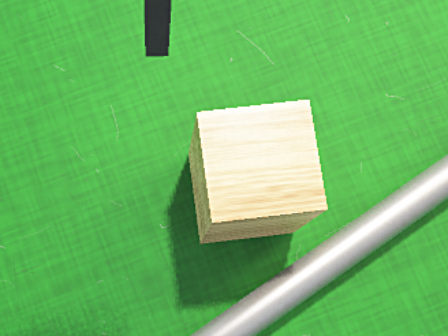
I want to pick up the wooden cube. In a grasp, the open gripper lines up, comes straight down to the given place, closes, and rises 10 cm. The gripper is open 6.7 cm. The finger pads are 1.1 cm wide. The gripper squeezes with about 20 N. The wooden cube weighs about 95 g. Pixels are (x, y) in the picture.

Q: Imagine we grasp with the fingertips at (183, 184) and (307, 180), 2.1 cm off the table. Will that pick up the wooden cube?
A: Yes.
